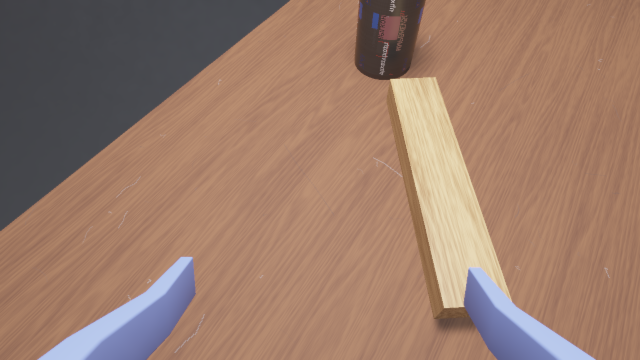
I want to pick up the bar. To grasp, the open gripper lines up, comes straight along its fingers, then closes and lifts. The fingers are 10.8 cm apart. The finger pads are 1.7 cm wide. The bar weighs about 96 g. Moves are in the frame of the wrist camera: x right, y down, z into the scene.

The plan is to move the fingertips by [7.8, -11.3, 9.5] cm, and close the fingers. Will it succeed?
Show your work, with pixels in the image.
Open fingertips: [362, 67] and [528, 70]
Their height above the table: 6.7 cm
Way in: clear.
Between the pads: nothing. They close 4.9 cm to the side of it.
Answer: No
